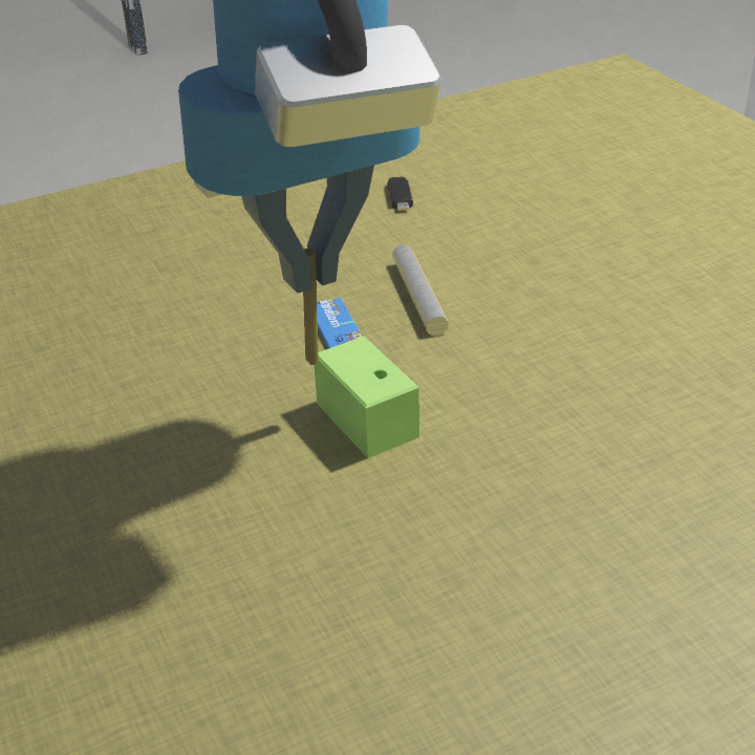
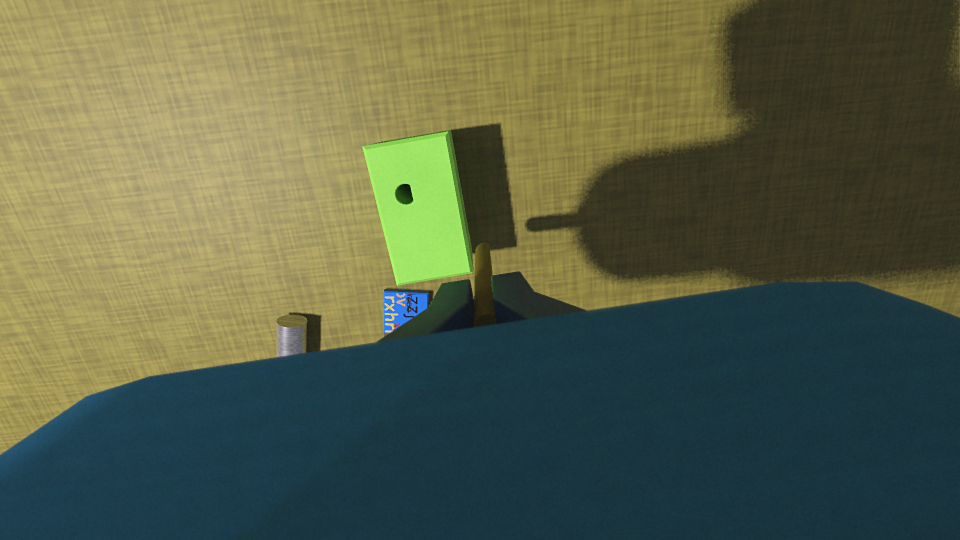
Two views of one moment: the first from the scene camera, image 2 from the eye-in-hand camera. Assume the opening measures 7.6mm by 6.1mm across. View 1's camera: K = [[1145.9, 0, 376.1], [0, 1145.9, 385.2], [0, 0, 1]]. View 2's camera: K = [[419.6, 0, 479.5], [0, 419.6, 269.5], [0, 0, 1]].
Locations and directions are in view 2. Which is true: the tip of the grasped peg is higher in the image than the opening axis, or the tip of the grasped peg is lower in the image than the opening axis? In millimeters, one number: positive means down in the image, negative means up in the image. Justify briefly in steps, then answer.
Tip at (484,251), opening at (405,194)
Gap along the axis ≈ 2.7 mm
Pushed straight in, it lands at (484,249)
Its miss has a component of 55.9 px down in the image
Scale that way ≈ 2.58 px/mm
Offset = 55.9 / 2.58 = 21.7 mm
Final answer: 21.7

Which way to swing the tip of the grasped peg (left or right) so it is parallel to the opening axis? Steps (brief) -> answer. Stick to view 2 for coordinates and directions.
Tip at (484,251)
50 mm back along its center line: (487,302)
If it were straight, that would be at (493,305)
The difference has a component of 6.1 px left
At about 3.68 px/mm, that's 6.1 / 3.68 = 1.7 mm
Its rear end leans asin(1.7 / 50) = 2° that way, so its tip points right
Final answer: left

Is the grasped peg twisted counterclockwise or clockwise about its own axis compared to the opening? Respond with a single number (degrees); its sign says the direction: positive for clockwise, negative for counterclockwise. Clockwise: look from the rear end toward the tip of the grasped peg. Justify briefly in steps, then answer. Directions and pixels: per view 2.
Across its tip, its midline runs from (477,252) to (491,250)
Matched to the opening, that would run from (477,252) to (491,250)
So it's rolled about 0°
Final answer: 0

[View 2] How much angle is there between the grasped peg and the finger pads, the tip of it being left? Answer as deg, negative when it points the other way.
0

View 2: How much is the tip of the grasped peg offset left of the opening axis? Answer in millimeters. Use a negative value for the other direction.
-29.1

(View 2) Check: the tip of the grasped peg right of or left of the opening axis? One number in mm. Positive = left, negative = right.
-29.1
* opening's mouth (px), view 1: (379,374)
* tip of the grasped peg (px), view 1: (311,360)
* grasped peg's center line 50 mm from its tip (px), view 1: (309,278)
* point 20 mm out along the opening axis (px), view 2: (397,204)
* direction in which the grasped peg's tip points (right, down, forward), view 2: [0.00, -0.32, 0.95]
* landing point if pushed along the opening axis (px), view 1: (311,365)

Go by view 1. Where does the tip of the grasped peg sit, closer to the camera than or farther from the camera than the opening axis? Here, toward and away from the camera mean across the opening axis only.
farther

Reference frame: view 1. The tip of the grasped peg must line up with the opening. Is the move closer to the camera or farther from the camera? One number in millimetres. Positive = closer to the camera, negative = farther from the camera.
11.3

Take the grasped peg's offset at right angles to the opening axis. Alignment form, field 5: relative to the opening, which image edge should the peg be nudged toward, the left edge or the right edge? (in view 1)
Right edge
